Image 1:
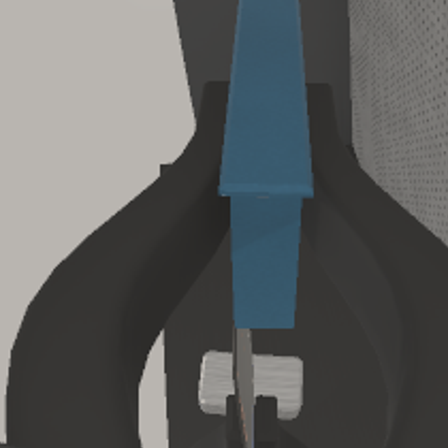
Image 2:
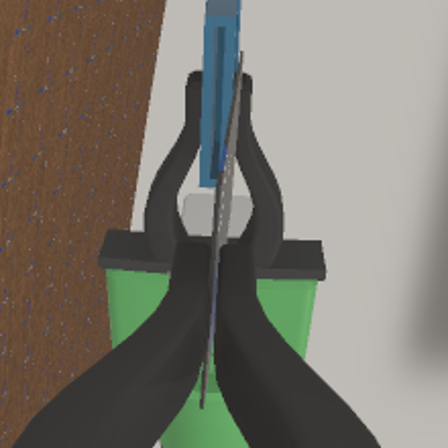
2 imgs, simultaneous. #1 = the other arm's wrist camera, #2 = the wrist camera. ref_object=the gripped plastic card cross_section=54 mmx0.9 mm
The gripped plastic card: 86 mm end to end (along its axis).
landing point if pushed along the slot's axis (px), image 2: (236, 106)
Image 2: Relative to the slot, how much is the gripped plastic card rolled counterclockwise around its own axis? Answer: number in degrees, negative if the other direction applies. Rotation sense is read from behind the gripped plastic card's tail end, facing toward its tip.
-2
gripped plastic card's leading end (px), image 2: (235, 135)
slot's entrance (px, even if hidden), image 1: (265, 211)
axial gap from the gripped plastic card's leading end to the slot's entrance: 25 mm
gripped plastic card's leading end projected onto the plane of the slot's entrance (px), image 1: (234, 209)
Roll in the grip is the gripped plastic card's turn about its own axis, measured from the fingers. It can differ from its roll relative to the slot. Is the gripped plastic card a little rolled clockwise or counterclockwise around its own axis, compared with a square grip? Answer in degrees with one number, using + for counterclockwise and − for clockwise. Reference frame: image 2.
-1
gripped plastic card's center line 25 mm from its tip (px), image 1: (241, 336)
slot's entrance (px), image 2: (216, 106)
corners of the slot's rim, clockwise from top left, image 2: (215, 26), (224, 27), (218, 179), (209, 179)
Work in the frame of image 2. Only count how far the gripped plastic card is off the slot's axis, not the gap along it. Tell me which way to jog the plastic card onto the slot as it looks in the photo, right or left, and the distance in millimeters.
Left, 7 millimeters
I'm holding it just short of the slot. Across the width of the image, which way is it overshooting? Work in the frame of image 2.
To the right.
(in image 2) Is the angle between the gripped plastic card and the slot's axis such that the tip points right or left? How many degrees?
right, 2°
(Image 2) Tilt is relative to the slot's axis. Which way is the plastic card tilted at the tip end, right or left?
Right
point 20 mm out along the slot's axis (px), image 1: (264, 268)
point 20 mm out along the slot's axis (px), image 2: (214, 128)
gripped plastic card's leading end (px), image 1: (235, 280)
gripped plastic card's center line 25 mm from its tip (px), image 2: (230, 171)
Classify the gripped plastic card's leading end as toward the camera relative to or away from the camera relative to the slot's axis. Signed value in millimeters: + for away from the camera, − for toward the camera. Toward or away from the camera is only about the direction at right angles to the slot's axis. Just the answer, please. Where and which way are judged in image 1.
1
